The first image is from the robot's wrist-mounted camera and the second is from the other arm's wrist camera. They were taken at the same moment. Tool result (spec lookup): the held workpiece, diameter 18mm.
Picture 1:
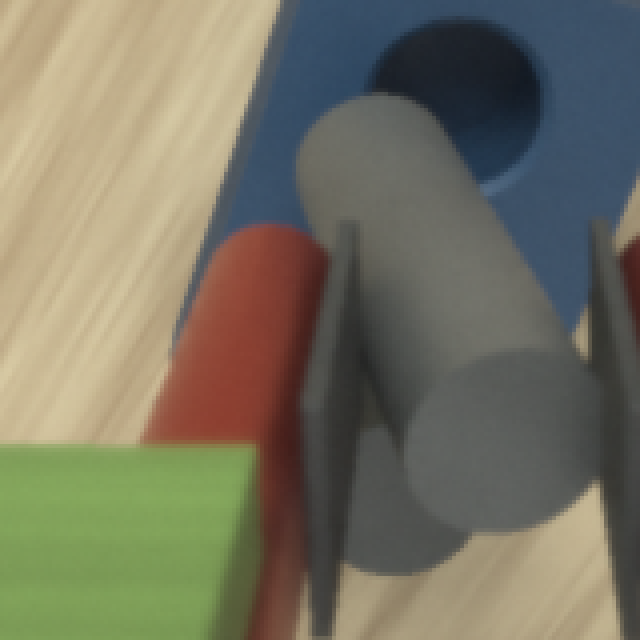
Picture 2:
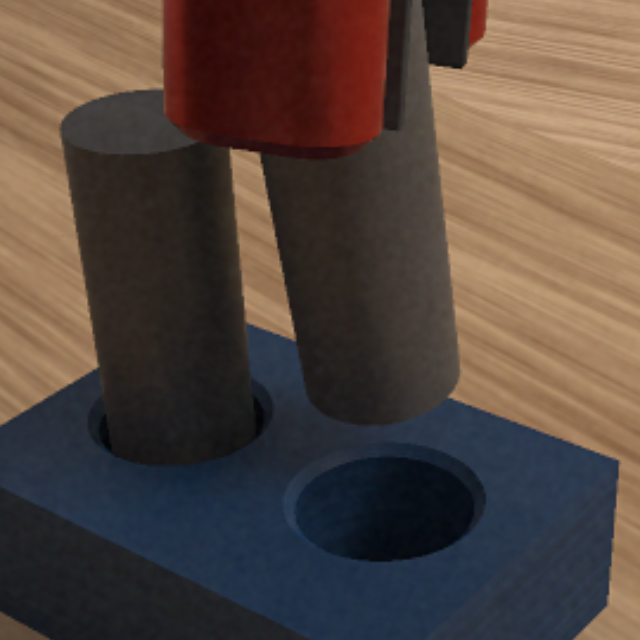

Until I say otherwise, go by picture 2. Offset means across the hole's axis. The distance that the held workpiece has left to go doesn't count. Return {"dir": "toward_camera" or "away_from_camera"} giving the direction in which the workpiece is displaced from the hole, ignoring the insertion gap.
{"dir": "away_from_camera"}
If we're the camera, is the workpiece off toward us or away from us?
away from us
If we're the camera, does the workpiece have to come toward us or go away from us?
toward us
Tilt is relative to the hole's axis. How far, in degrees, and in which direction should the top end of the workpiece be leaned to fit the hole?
5° to the right
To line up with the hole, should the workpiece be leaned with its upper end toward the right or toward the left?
Its upper end should be leaned toward the right.
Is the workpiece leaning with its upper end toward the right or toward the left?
Its upper end is leaning toward the left.
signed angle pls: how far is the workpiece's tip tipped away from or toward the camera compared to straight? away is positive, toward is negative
+6°
